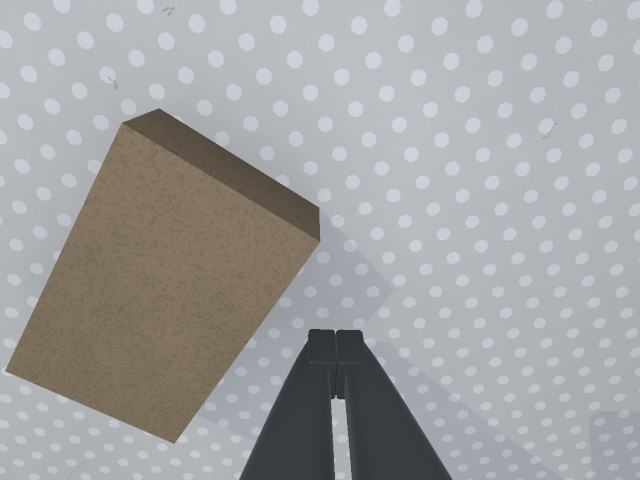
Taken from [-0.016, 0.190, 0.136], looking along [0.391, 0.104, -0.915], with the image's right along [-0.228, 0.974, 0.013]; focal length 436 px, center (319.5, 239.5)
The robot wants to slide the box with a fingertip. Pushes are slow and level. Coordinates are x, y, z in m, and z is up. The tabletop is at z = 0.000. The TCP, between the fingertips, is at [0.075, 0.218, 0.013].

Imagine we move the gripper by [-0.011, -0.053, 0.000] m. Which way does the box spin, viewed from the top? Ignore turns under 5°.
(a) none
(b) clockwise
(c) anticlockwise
a

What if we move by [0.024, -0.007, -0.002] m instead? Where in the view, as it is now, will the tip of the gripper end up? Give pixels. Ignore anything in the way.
[300, 389]

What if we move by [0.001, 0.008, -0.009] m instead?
[354, 335]

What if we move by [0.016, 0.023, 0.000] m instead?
[383, 392]
